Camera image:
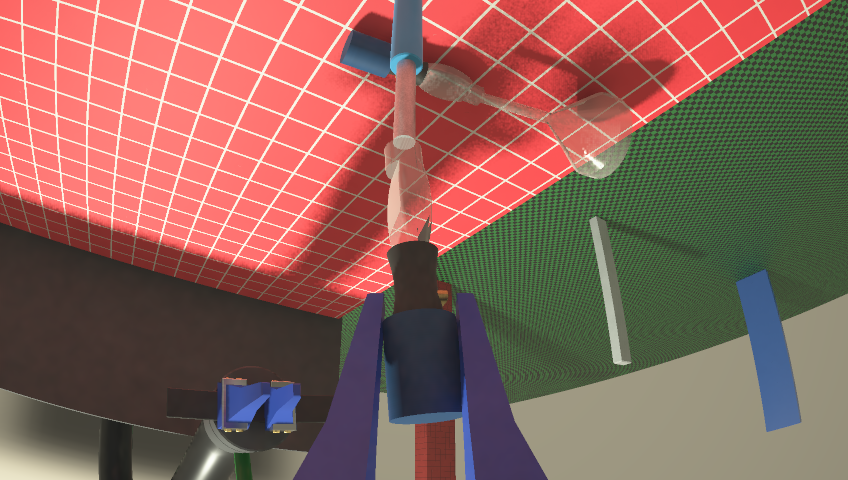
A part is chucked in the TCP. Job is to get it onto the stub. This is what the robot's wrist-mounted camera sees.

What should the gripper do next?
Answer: Swing the part's tail end 5° to the left, pivoting on its leading end. Move the part 0.63 cm away from the viewer. Then guide it straight on.
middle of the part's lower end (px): (402, 149)
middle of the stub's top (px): (404, 142)
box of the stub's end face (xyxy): [392, 135, 415, 149]
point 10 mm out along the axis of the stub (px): (403, 163)
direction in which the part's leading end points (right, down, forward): [-0.09, -0.87, 0.48]
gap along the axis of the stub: 0.86 cm
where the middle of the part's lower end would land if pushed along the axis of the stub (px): (403, 131)
